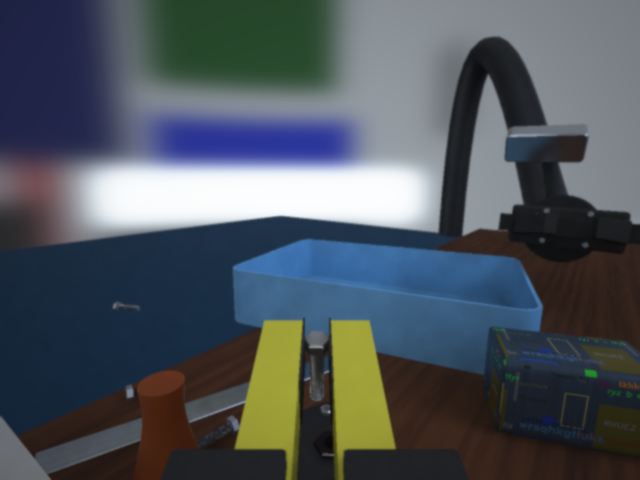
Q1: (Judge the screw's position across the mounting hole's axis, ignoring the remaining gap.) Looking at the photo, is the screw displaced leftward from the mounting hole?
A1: Yes
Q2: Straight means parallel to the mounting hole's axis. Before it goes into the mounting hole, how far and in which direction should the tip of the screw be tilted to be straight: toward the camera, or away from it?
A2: 13.7° toward the camera
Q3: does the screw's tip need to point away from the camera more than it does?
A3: no
